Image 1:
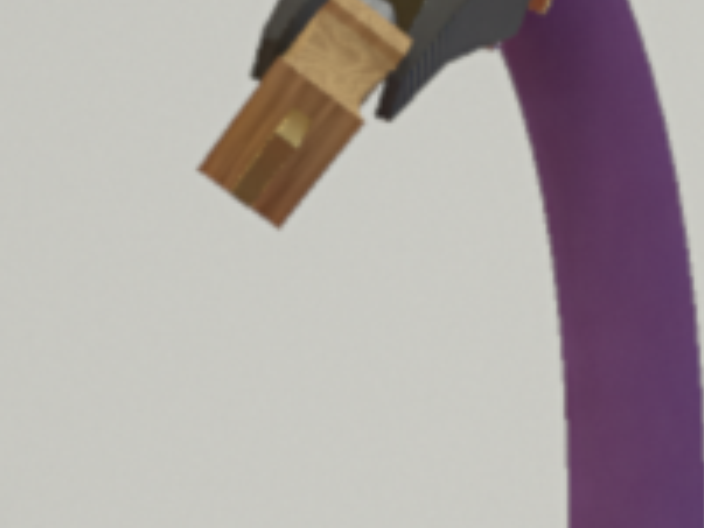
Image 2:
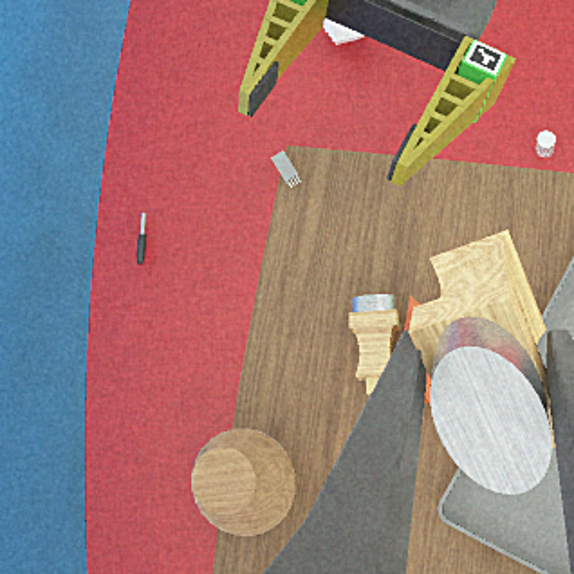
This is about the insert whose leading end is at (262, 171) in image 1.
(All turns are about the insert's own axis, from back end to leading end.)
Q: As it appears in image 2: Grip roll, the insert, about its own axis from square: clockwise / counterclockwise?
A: counterclockwise
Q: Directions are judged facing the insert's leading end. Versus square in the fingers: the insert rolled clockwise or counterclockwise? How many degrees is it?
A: 21° clockwise
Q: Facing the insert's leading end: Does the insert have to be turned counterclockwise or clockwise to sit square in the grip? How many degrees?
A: 21° counterclockwise
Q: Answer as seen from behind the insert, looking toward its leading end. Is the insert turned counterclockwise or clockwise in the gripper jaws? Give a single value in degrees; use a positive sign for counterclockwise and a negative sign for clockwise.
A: 21
